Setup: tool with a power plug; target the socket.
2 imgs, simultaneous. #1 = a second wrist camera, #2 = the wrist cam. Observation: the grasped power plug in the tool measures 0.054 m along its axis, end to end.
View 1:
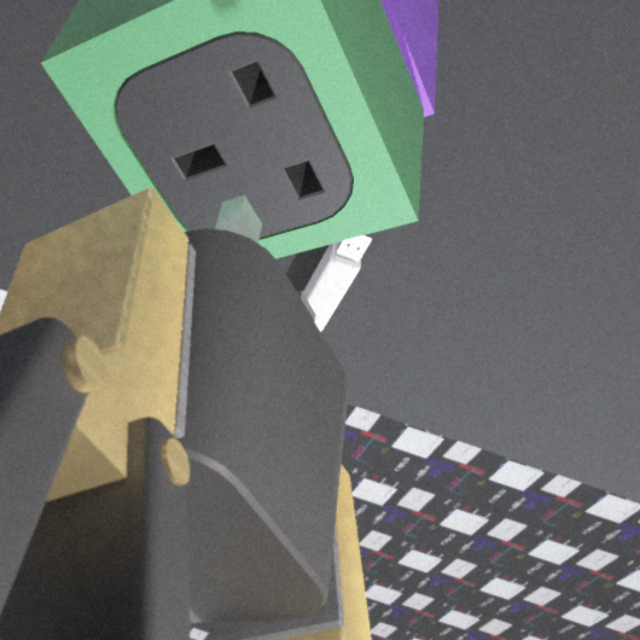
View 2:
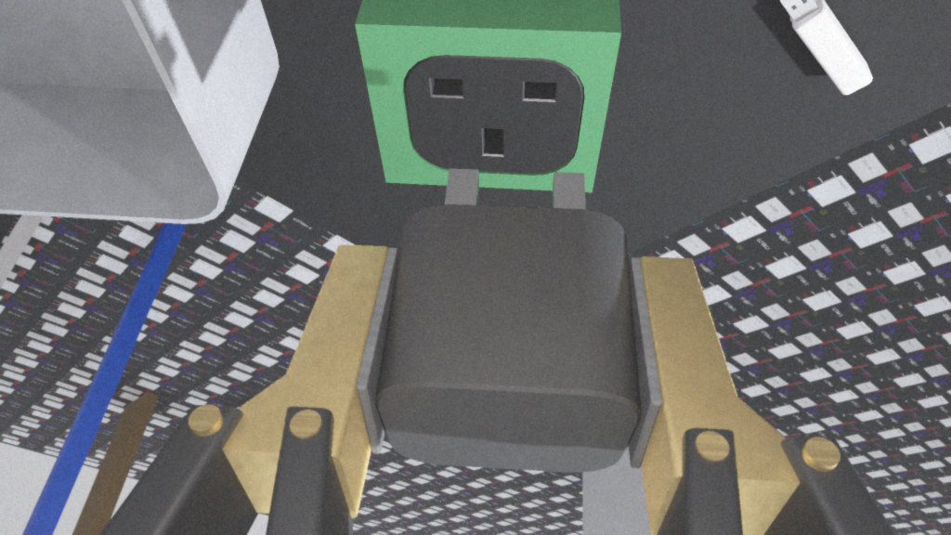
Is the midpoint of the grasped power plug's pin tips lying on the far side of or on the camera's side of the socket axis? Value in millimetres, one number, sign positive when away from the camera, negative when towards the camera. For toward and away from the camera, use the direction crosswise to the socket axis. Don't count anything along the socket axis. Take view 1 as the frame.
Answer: 5.5
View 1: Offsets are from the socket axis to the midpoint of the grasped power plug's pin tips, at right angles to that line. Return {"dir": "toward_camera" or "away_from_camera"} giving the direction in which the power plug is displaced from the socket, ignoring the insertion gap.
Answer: {"dir": "away_from_camera"}
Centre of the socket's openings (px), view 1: [233, 150]
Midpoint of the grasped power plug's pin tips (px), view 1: [222, 272]
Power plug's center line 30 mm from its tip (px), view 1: [189, 409]
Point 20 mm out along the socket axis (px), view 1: [213, 218]
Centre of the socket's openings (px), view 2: [493, 120]
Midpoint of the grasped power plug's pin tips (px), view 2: [514, 204]
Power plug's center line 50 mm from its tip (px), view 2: [506, 415]
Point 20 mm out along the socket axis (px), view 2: [486, 180]
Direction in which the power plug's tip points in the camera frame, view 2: [0.07, -0.82, 0.58]
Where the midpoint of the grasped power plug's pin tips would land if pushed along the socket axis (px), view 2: [520, 122]
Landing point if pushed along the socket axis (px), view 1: [247, 178]
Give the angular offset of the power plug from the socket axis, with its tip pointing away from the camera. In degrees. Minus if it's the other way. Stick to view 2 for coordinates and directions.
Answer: 0
